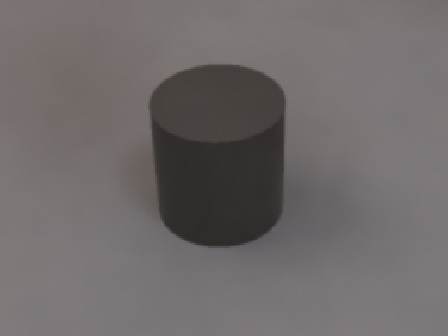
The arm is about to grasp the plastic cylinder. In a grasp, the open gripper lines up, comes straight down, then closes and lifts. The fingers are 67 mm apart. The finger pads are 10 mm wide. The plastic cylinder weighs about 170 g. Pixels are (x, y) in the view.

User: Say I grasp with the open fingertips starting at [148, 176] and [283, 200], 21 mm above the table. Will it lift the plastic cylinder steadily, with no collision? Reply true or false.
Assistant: true
